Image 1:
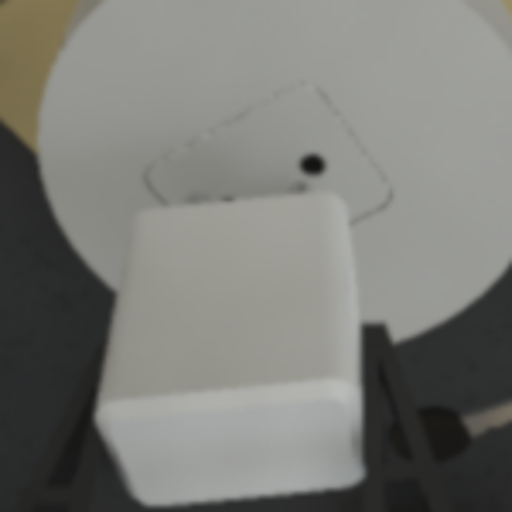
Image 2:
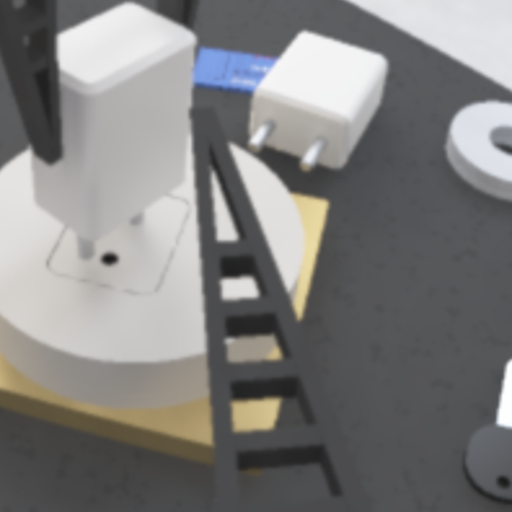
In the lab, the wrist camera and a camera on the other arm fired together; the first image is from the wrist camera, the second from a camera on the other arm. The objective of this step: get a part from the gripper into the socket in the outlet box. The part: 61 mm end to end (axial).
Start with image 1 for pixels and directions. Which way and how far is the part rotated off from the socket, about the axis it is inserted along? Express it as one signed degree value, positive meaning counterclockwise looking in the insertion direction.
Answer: -26.2°
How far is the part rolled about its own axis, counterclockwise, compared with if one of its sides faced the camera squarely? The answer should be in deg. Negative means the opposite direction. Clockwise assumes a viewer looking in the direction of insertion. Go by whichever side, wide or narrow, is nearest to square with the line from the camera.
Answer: 12.2
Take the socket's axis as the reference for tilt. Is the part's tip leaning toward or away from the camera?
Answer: It's leaning away from the camera.
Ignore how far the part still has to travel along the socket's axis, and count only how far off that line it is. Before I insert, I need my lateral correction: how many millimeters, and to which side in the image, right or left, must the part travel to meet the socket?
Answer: 3.6 mm, right
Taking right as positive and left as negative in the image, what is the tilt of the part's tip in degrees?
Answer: -1.9°
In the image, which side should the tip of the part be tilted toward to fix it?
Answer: Right
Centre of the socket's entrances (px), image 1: (270,187)
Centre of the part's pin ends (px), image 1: (249,195)
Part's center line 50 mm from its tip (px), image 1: (240,397)
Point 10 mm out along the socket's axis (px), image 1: (267,222)
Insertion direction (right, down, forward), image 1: [-0.03, -0.75, 0.66]
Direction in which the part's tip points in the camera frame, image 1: [-0.07, -0.73, 0.68]
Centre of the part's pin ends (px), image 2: (111,238)
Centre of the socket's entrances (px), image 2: (120,234)
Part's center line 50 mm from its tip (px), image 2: (110,80)
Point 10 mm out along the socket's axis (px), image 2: (120,207)
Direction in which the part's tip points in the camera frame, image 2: [-0.03, 0.79, 0.61]
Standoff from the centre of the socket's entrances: 1.5 mm
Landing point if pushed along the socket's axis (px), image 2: (111,242)
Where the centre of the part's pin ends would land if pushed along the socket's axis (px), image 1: (250,190)
